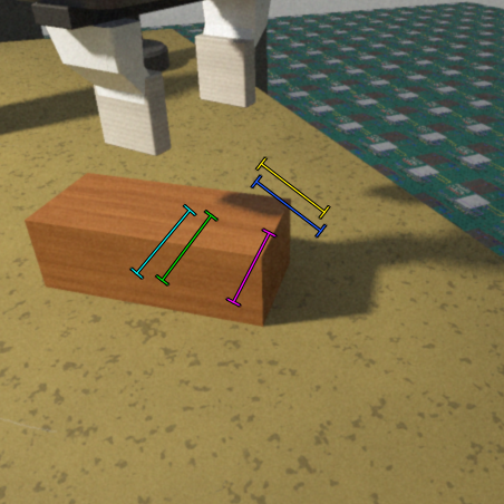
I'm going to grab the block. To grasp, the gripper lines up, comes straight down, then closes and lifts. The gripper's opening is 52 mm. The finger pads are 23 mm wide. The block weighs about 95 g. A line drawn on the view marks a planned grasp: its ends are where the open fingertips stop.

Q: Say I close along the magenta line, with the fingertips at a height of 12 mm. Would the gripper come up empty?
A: No
